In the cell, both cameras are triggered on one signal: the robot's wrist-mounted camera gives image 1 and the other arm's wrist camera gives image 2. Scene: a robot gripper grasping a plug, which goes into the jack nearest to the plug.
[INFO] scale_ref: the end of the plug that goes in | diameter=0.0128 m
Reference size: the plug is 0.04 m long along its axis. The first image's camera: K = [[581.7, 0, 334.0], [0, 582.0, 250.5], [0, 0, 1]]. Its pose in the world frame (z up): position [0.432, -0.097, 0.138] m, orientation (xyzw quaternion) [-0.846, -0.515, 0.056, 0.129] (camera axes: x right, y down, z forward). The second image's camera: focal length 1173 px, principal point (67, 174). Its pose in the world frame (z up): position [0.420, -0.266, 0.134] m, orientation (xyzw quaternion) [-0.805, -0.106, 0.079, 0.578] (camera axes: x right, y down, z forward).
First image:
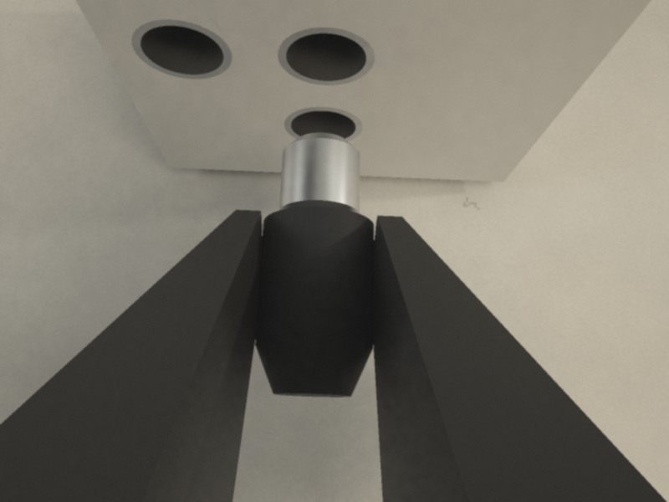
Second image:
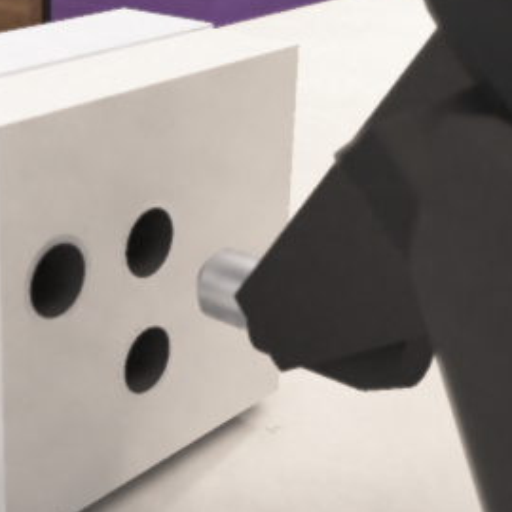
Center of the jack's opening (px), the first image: (326, 58)
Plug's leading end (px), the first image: (322, 145)
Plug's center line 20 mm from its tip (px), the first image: (317, 262)
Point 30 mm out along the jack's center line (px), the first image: (319, 228)
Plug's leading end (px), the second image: (211, 279)
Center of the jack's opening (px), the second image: (149, 242)
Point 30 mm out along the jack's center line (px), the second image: (286, 289)
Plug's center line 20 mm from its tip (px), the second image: (308, 313)
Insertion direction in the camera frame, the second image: [-0.71, -0.22, 0.67]
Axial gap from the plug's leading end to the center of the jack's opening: 14.7 mm
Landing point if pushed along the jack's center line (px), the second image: (148, 257)
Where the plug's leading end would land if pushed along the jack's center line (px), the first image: (325, 67)

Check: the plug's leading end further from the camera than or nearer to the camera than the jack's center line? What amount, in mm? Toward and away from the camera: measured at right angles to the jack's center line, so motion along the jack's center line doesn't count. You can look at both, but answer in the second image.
1.2 mm further
